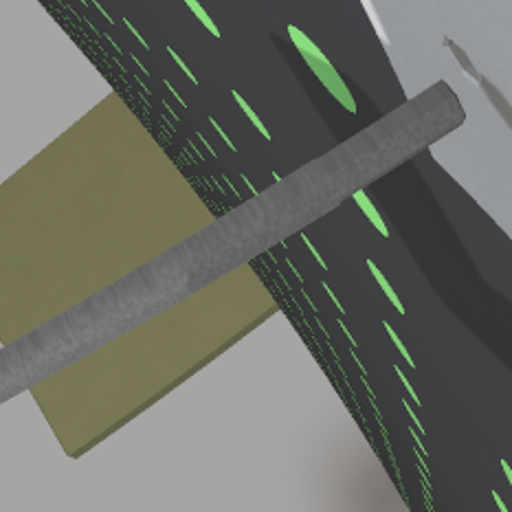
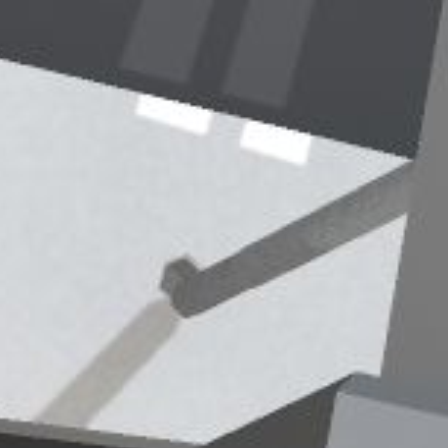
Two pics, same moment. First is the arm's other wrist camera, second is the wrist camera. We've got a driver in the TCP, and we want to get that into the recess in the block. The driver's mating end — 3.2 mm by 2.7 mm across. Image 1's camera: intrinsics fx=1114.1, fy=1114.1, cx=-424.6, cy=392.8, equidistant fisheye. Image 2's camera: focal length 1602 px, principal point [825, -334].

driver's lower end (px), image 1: [454, 100]
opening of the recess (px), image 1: [462, 62]
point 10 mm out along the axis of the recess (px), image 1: [350, 157]
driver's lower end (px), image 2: [187, 299]
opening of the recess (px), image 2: [182, 279]
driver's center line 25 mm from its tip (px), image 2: [357, 213]
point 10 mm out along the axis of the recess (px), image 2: [233, 257]
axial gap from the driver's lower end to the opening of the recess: 2.4 mm
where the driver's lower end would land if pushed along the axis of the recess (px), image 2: [176, 304]
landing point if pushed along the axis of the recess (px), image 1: [480, 77]
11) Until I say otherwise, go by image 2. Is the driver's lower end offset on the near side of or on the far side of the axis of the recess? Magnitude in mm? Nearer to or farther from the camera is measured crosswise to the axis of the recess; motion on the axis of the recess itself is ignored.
near side, 1.0 mm
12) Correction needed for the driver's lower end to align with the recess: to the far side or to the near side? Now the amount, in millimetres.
far side, 1.0 mm
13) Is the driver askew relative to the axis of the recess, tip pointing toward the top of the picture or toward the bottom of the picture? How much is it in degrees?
down, 2.6°
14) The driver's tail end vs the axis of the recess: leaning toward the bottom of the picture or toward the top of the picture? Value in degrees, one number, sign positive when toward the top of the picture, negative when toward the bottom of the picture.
+2.6
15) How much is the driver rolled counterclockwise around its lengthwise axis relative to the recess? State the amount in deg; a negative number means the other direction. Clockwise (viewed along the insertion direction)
-3.4
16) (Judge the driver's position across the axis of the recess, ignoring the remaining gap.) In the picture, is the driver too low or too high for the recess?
It's too low in the picture.
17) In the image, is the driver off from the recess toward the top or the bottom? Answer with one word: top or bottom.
bottom
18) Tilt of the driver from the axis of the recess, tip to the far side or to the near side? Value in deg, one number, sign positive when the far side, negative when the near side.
-6.3
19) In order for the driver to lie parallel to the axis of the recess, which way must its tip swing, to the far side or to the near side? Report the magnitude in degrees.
far side, 6.3°
